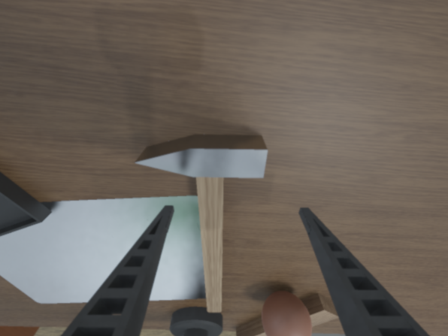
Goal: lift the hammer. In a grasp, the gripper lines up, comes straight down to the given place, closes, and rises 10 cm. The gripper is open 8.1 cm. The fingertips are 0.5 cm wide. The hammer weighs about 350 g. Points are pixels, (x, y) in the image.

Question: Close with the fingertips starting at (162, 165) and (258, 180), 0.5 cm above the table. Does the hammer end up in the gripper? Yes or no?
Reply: Yes
